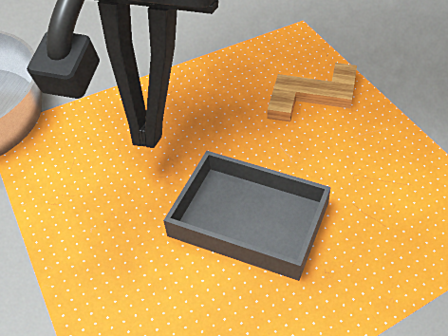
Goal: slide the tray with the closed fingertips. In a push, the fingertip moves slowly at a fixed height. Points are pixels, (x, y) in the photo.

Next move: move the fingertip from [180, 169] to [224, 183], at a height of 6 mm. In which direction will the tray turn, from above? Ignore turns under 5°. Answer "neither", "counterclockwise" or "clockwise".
clockwise
